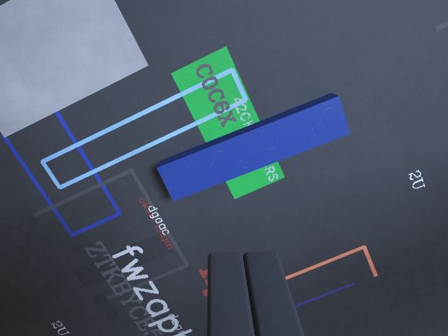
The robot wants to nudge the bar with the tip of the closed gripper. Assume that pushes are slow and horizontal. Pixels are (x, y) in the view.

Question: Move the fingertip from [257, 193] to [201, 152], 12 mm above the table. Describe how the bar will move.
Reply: It slides, and turns clockwise by about 25° (seen from above).
